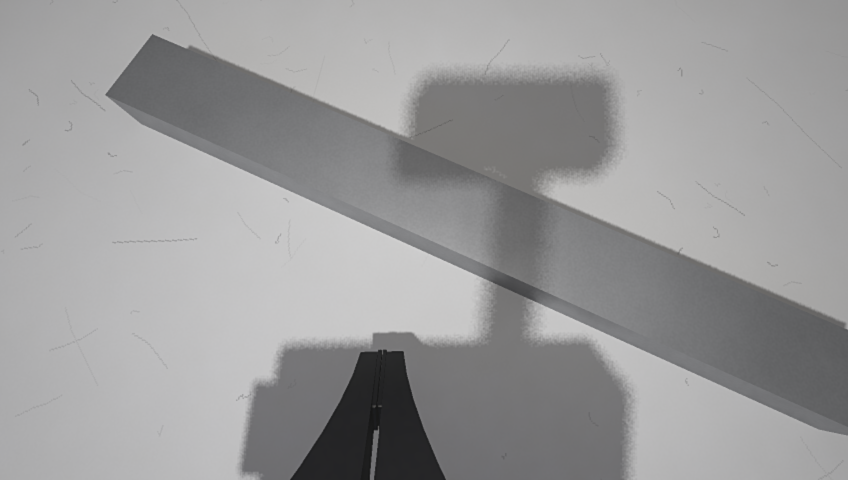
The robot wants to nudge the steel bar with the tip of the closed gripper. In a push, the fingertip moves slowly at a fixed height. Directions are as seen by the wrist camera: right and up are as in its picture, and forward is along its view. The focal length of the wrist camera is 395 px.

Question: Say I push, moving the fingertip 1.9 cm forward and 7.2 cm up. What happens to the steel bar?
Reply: It slides, and turns clockwise by about 15° (seen from above).
